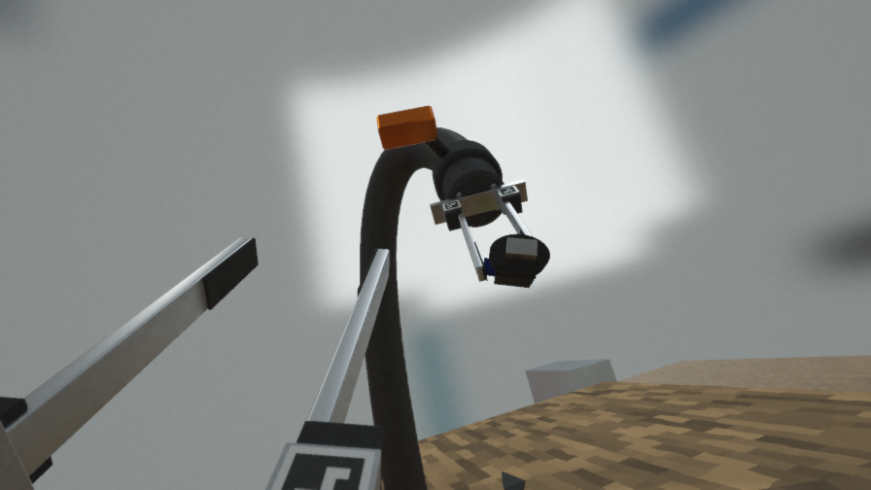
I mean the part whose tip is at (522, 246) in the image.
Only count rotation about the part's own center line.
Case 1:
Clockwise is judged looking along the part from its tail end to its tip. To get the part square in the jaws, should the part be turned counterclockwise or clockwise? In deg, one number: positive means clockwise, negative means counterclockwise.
21
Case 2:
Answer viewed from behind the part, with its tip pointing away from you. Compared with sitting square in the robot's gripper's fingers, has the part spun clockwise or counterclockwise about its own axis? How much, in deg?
21 degrees counterclockwise
